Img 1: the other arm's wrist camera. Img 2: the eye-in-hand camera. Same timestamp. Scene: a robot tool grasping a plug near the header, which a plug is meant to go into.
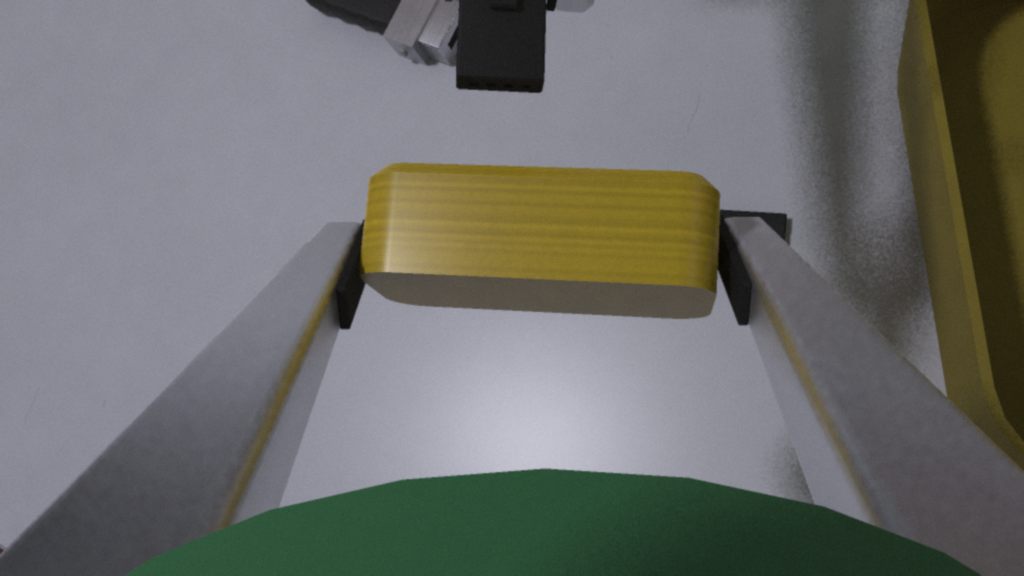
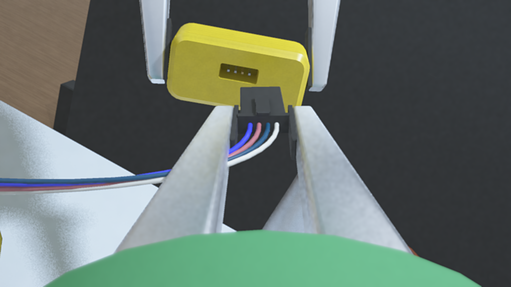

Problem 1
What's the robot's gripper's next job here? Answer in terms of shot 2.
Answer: Swing the plug's rear end 3 degrees left, pivoting on its tip. Roll it 10 degrees clockwise, as seen from its rear end. Move the plug 7.7 mm left and 0.8 mm toward the camera. Then guide it straight in.
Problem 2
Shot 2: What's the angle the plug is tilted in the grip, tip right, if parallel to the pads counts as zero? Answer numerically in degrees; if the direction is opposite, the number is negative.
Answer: -3
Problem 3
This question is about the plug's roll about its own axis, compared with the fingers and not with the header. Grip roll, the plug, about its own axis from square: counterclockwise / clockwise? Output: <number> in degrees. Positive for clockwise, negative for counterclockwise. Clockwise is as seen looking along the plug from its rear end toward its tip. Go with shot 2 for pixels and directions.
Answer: 0
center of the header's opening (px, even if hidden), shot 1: (544, 185)
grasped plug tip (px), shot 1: (499, 85)
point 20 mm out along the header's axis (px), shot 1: (553, 56)
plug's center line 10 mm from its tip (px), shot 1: (501, 22)
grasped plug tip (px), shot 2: (260, 93)
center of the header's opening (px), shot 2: (238, 73)
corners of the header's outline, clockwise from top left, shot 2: (220, 62), (259, 69), (256, 84), (218, 78)
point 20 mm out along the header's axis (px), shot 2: (235, 94)
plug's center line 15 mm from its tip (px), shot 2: (262, 112)
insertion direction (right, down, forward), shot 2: [0.01, -0.45, 0.89]
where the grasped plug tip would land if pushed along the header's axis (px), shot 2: (260, 77)
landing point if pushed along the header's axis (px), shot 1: (491, 184)
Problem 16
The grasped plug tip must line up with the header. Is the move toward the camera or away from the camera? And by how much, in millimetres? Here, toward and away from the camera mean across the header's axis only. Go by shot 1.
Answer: 1.2 mm toward
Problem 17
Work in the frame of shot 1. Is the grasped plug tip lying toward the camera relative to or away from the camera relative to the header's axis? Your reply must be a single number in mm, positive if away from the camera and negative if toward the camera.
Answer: 1.2
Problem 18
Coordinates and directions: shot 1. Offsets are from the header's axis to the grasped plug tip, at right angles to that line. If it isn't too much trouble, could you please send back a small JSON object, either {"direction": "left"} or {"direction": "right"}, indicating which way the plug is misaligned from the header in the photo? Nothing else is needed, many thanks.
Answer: {"direction": "left"}
